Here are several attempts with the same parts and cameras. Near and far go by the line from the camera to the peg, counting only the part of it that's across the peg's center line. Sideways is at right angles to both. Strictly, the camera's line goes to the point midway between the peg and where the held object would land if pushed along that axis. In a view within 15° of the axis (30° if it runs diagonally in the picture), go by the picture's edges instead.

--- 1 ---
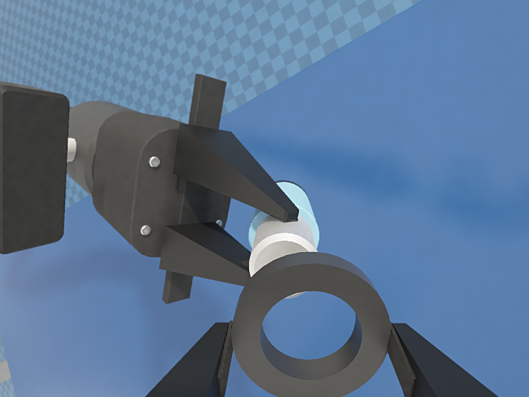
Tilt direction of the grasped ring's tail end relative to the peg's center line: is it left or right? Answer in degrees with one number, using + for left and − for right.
0

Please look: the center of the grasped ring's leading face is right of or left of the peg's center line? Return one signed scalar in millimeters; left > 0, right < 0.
-6

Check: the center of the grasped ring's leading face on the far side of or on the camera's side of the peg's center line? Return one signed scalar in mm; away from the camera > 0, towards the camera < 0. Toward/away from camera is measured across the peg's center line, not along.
6

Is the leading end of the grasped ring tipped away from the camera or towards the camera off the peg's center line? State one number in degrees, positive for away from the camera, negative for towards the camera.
0

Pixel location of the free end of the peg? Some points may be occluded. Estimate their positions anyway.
(284, 269)

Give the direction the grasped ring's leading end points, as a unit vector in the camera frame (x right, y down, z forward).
[0.00, -0.25, 0.97]

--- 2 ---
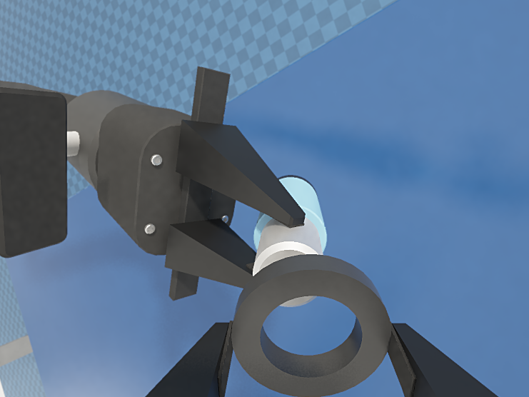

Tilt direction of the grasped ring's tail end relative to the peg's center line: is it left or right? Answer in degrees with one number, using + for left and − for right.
-2

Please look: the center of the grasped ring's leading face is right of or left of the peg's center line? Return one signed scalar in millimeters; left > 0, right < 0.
-5

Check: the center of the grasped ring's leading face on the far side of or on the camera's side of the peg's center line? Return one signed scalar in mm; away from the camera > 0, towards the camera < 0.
3

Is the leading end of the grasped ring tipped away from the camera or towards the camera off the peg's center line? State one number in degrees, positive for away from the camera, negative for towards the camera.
-3

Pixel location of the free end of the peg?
(289, 278)

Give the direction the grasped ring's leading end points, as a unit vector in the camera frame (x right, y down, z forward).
[0.01, -0.35, 0.94]

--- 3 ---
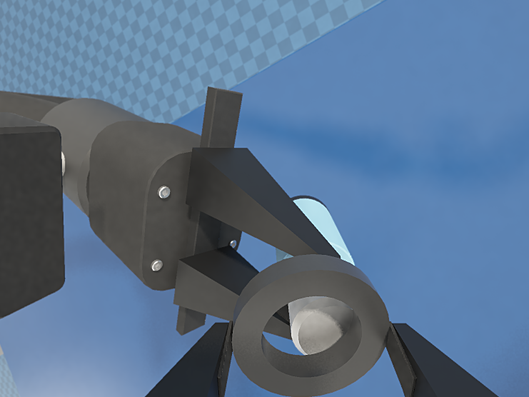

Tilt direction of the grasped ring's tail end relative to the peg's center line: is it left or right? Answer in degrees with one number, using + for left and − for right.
-3

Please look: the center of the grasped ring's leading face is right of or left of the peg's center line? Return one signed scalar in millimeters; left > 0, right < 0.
6

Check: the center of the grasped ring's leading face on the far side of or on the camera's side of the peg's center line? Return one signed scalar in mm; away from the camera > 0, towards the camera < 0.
-10

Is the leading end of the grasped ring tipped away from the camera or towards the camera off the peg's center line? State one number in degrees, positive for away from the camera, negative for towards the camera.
-1

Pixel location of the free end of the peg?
(332, 334)

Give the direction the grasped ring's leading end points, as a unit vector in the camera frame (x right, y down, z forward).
[-0.10, -0.35, 0.93]

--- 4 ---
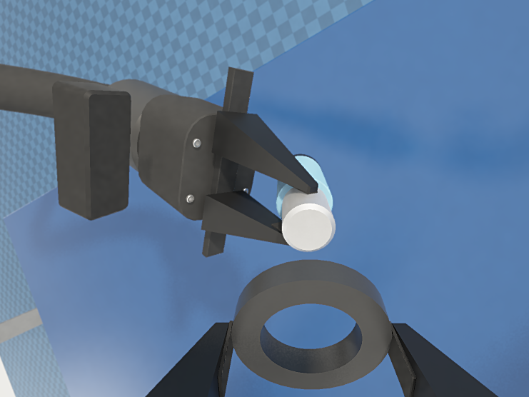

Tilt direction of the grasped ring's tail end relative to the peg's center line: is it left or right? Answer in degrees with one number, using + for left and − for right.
3

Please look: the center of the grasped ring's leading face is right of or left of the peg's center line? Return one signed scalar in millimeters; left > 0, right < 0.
4

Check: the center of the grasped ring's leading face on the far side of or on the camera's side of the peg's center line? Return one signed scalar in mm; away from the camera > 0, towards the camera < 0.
-3

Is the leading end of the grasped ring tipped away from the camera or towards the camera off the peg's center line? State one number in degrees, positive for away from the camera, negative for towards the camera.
-7

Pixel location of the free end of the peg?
(309, 230)

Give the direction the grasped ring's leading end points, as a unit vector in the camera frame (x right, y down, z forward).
[0.04, -0.48, 0.88]

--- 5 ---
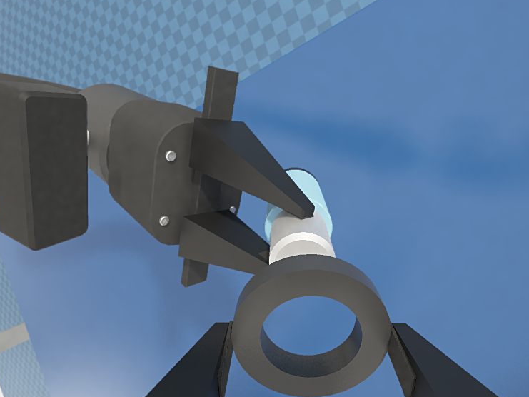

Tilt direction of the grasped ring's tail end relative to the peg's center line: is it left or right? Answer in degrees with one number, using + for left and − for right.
0

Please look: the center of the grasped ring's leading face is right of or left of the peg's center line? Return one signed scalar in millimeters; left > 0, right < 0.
0

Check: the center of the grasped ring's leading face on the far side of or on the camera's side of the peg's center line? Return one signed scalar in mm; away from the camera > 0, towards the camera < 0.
0

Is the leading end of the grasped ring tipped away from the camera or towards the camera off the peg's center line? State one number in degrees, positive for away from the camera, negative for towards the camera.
0

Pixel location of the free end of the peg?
(302, 265)

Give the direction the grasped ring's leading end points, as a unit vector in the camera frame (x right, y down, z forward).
[0.01, -0.35, 0.94]

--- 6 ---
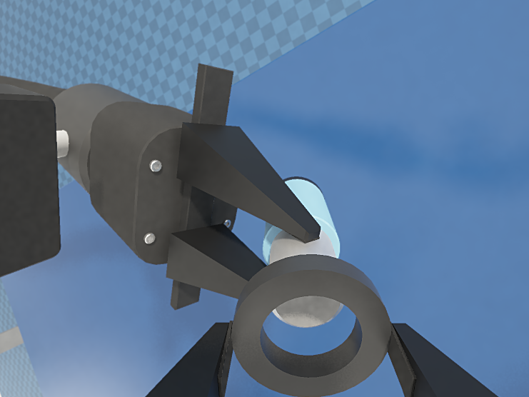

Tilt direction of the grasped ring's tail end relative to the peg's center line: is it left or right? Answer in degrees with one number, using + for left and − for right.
0

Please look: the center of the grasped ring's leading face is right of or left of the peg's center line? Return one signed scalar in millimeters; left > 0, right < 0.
0

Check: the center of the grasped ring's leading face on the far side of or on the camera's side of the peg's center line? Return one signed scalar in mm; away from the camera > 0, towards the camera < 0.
0

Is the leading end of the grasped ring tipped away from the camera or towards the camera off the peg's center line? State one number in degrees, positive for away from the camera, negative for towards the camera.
0

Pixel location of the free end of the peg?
(307, 299)

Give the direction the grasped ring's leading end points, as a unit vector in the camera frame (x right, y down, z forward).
[0.01, -0.35, 0.94]

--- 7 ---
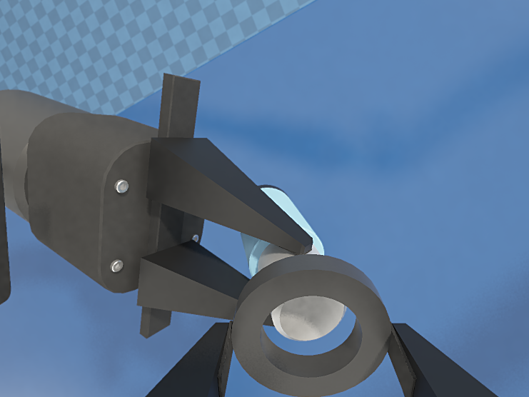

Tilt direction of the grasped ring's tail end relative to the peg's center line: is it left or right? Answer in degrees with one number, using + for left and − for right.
12

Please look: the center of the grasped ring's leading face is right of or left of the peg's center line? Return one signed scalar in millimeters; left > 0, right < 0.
2

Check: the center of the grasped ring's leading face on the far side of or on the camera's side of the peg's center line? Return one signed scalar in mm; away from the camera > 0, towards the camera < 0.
-5

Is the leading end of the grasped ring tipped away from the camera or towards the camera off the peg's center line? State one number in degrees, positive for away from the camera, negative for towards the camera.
5

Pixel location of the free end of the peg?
(312, 313)

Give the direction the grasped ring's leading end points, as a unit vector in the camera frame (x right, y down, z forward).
[0.01, -0.35, 0.94]

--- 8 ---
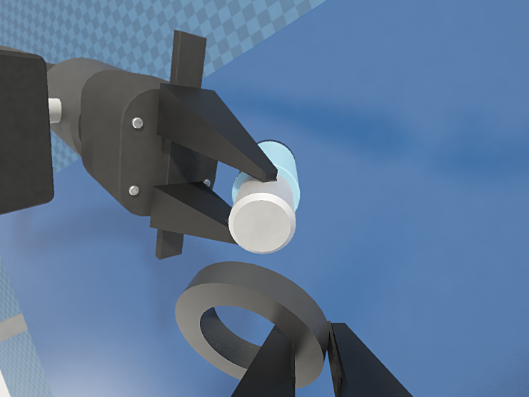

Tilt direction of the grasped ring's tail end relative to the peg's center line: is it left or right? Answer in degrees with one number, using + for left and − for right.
16

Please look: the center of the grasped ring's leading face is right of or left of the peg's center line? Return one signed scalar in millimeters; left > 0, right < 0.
-2

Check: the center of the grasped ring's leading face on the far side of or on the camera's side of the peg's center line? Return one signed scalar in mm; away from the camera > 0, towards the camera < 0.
12

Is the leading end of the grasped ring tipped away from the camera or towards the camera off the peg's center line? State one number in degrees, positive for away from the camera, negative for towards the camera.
-14

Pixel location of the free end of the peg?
(261, 226)

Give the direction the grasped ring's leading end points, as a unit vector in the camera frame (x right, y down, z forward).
[0.31, -0.53, 0.79]
